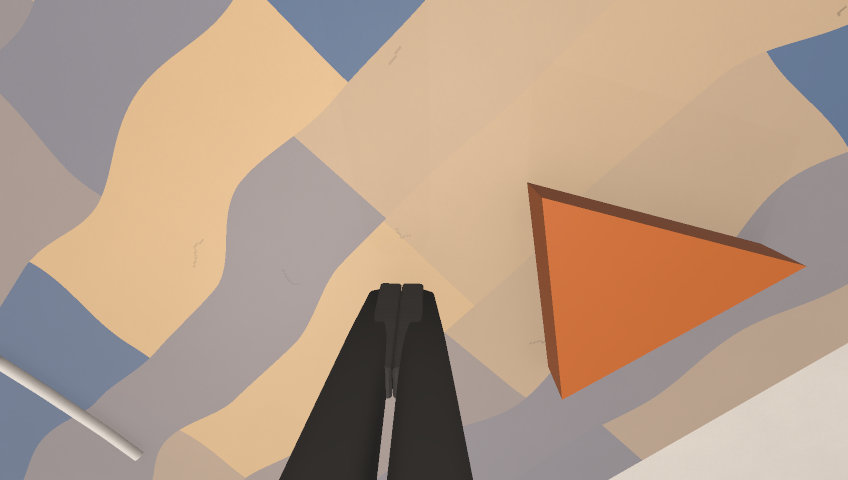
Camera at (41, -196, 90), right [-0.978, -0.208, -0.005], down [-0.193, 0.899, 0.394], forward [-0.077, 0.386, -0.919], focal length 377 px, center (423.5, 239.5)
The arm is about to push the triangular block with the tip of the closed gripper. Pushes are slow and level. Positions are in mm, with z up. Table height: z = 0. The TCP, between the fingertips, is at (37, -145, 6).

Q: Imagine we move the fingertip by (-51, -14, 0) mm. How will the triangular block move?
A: It slides along with almost no turn.

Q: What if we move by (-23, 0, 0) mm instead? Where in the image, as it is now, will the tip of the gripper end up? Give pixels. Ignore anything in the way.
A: (489, 311)
